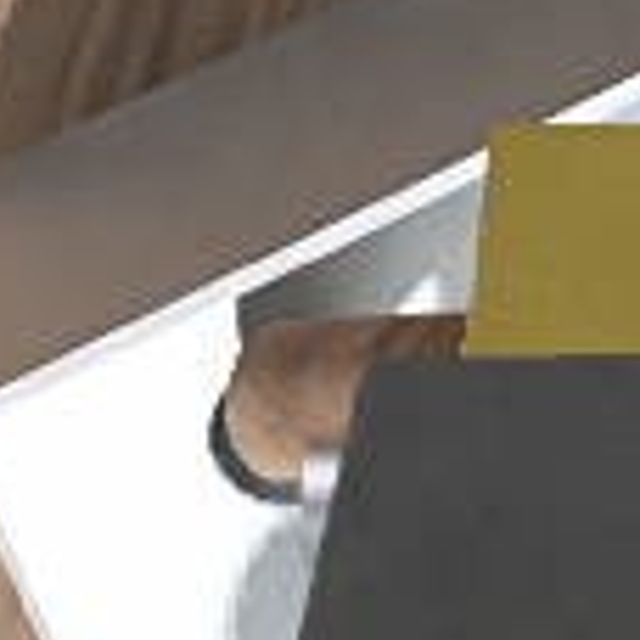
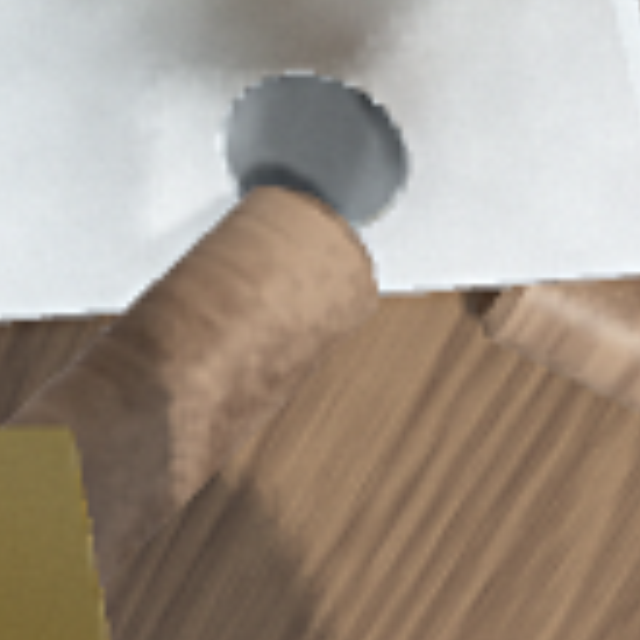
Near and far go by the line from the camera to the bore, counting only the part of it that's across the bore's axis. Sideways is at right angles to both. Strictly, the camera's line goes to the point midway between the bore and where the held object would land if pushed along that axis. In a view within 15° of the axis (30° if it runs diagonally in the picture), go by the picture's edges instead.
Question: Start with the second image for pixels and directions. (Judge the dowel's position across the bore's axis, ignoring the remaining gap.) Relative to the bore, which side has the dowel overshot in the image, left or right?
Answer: Right

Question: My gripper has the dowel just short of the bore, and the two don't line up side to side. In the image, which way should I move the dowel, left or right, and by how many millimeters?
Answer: Left, 2.3 mm

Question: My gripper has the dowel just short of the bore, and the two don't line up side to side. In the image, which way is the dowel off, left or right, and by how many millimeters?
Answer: Right, 2.3 mm

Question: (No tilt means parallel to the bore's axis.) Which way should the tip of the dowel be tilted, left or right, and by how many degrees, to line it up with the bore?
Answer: Left, 26 degrees

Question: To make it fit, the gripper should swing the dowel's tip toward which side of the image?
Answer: Left

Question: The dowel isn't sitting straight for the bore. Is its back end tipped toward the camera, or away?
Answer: Away

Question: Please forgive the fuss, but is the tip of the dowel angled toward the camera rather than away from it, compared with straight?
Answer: Yes

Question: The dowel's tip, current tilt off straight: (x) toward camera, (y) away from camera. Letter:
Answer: x

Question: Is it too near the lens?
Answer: No
